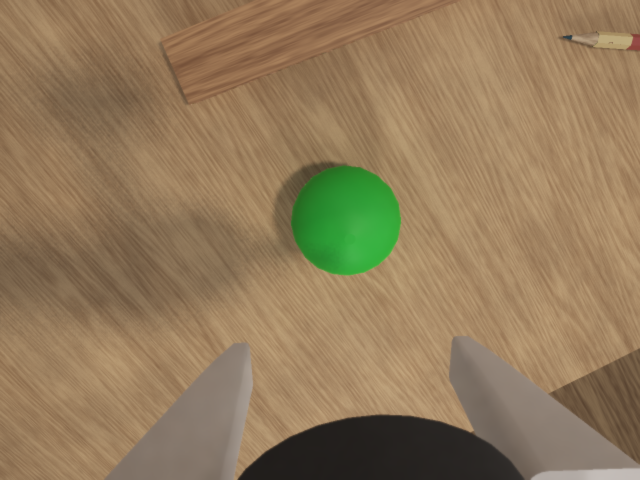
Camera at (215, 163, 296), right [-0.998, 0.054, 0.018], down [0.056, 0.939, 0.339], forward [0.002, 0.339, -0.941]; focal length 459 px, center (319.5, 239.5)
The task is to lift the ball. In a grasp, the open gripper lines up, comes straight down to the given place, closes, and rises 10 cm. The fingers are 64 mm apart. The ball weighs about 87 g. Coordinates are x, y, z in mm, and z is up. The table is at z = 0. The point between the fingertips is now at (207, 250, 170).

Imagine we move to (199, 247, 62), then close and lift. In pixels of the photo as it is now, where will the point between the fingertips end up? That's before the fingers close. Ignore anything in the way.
(350, 236)

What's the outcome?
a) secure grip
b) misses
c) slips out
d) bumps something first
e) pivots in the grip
c

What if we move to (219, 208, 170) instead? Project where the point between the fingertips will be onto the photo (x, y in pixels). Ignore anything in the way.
(305, 240)

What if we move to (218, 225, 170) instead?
(312, 291)

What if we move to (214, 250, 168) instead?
(329, 358)

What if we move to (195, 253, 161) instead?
(382, 350)
